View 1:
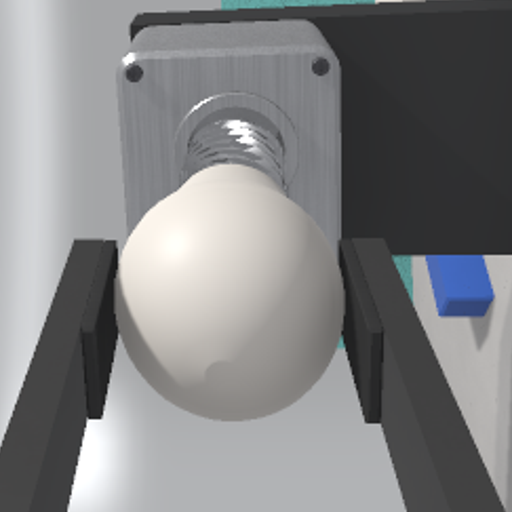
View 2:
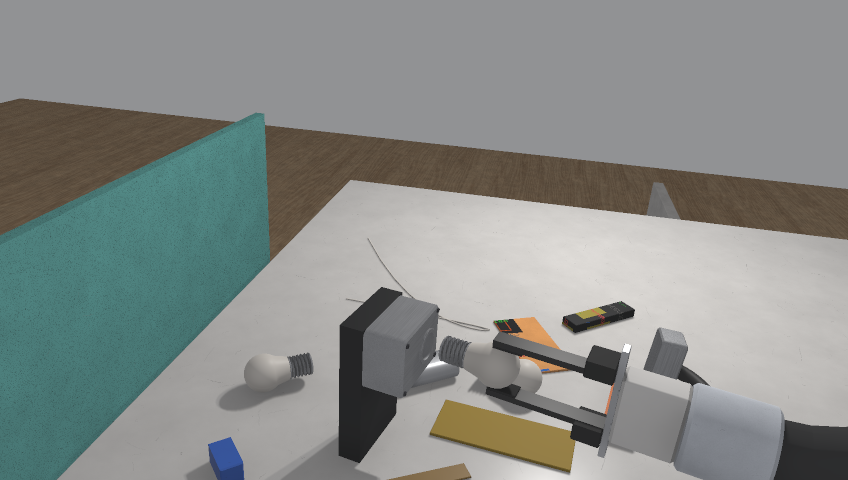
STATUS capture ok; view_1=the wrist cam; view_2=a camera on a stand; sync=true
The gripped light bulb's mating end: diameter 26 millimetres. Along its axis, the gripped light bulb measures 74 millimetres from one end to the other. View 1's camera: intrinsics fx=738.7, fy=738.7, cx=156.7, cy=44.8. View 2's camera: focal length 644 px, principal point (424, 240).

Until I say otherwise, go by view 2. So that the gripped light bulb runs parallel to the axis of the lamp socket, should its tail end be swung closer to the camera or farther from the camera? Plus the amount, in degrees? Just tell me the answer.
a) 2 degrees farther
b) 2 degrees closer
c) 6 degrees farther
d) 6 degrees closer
c

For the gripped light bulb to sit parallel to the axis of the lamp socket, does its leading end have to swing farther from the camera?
no

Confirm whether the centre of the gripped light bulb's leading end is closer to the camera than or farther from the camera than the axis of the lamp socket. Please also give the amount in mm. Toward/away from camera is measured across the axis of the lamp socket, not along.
2.3 mm farther

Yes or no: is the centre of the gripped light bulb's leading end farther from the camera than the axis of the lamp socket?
yes

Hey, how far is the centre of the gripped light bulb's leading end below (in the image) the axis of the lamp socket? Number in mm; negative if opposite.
-2.3
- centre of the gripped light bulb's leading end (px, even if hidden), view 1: (234, 163)
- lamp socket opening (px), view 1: (236, 153)
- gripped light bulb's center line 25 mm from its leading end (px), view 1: (231, 214)
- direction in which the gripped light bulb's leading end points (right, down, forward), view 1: [0.12, -0.31, 0.94]
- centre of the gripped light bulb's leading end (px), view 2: (444, 348)
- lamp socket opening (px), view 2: (428, 346)
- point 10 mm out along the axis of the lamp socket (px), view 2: (438, 349)
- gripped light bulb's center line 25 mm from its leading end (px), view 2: (468, 355)
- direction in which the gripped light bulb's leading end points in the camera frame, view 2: [-0.88, -0.20, 0.44]
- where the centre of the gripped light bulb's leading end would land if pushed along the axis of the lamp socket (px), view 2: (429, 344)
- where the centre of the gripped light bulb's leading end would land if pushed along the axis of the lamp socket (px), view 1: (233, 142)

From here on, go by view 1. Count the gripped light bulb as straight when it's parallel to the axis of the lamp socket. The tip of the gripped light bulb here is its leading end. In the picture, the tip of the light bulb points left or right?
right

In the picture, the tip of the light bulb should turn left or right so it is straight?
left
